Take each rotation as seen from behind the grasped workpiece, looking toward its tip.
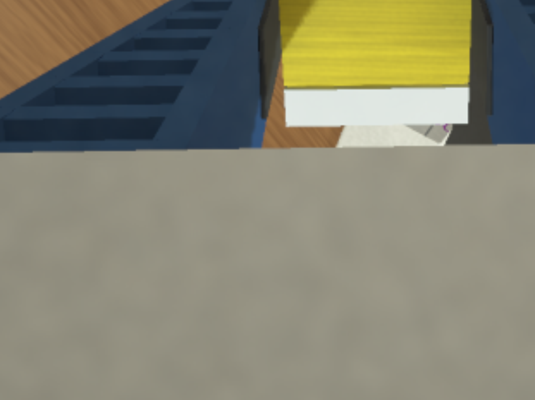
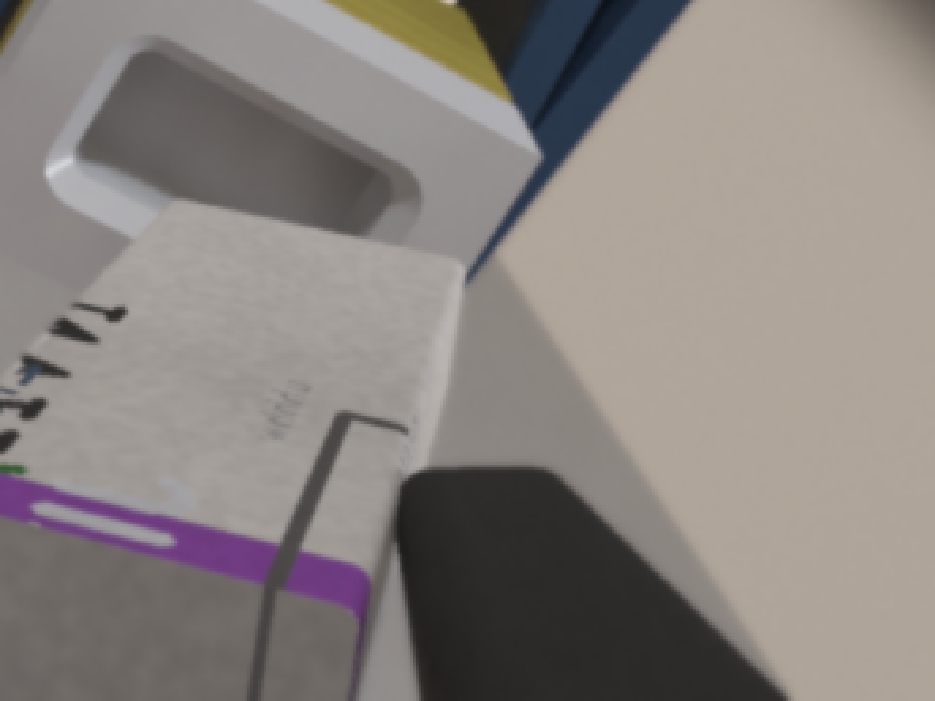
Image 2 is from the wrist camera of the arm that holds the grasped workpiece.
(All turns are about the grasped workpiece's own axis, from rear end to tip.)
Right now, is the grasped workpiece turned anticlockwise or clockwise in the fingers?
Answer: Clockwise
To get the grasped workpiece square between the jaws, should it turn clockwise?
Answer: No
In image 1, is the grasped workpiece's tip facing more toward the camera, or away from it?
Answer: Toward
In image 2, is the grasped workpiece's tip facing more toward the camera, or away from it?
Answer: Away
